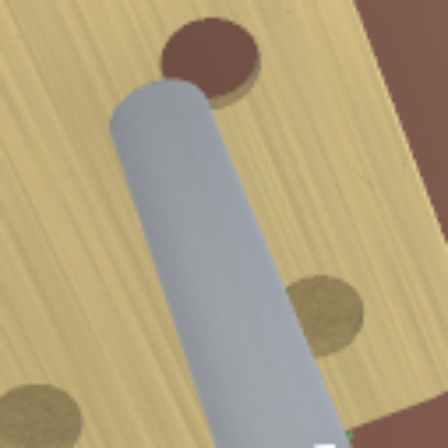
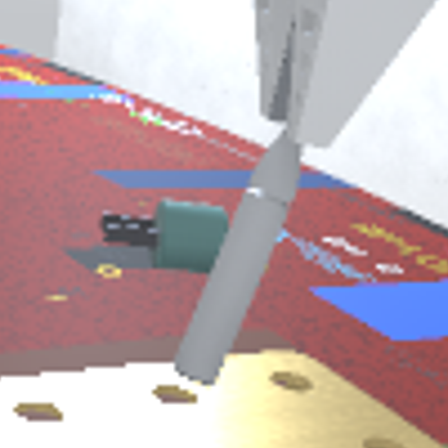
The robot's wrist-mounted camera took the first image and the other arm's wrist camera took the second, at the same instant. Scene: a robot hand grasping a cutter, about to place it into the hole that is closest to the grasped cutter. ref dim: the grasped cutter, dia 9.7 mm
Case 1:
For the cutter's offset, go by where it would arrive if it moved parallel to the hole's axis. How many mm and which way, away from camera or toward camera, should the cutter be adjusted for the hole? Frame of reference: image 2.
5.3 mm away from the camera.
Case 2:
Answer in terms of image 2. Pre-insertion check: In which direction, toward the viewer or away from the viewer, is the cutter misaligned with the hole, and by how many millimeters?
Toward the viewer, 5.3 mm
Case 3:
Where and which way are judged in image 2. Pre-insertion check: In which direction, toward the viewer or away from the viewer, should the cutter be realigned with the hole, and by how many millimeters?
Away from the viewer, 5.3 mm
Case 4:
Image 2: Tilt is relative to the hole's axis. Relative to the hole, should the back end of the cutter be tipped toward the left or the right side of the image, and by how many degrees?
Toward the left side, 13 degrees
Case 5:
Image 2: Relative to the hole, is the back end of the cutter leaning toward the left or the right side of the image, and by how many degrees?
Toward the right side, 13 degrees
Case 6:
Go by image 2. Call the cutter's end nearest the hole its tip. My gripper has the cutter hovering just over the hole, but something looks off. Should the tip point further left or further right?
Further right.
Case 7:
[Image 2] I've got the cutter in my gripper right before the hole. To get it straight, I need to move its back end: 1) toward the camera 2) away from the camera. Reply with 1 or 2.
1
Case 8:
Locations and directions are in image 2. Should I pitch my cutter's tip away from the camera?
Yes.
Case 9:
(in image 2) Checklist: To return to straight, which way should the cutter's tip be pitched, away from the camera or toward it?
The tip should be pitched 17° away from the camera.
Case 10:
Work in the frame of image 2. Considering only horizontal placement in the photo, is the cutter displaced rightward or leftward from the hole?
It's displaced rightward.
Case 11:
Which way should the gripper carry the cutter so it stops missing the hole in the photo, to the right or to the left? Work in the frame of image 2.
It should carry it to the left.
